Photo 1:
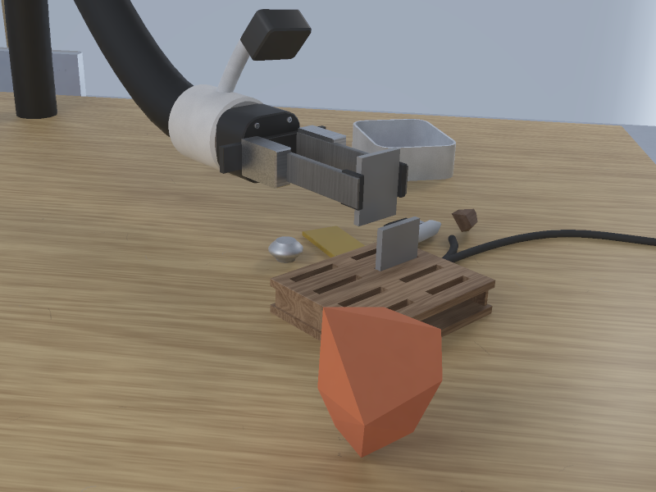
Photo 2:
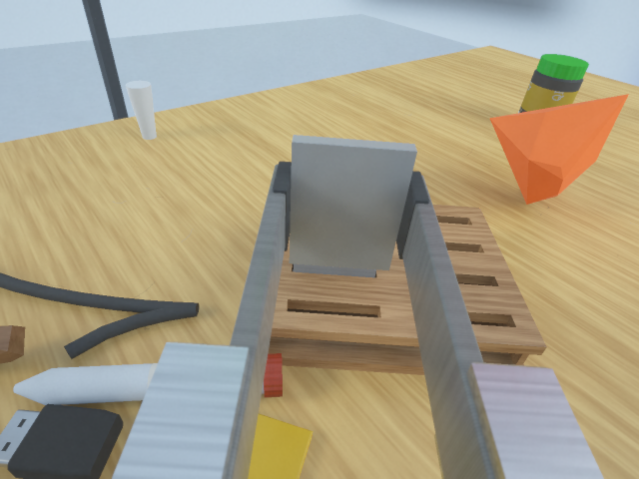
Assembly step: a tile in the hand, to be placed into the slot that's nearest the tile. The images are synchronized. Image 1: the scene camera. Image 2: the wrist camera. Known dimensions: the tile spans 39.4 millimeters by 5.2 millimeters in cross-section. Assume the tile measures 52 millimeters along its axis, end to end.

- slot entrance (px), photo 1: [372, 252]
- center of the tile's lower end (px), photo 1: [375, 219]
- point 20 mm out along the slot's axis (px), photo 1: [374, 227]
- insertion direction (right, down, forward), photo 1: [-0.03, 0.92, 0.39]
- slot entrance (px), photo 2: [333, 308]
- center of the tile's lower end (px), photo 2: [339, 263]
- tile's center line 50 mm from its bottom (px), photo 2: [353, 147]
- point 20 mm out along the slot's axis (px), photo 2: [337, 275]
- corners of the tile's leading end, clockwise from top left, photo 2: [290, 255], [387, 262], [389, 271], [289, 263]
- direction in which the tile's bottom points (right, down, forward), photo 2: [-0.06, 0.77, 0.63]
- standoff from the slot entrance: 26.4 mm
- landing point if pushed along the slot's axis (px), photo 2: [333, 307]
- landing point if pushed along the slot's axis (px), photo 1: [373, 252]
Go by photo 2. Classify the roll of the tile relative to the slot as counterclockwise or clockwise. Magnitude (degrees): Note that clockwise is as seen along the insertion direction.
0°
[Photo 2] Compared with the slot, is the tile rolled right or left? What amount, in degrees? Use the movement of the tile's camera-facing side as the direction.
0°
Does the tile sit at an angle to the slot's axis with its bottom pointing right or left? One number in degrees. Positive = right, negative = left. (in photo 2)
0
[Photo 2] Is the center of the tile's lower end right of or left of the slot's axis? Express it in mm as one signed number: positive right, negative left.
-0.2
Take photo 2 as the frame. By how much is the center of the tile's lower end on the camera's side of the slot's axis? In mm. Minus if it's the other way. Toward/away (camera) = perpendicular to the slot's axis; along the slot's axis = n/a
-0.6
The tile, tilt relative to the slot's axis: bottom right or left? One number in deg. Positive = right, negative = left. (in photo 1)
0
